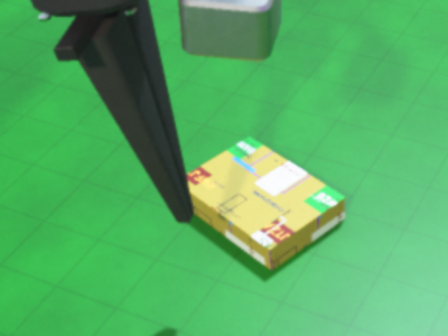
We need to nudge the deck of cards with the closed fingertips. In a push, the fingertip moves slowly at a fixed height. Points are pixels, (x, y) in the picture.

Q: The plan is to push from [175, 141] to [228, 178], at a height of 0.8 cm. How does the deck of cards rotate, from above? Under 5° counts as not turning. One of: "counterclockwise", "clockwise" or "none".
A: none
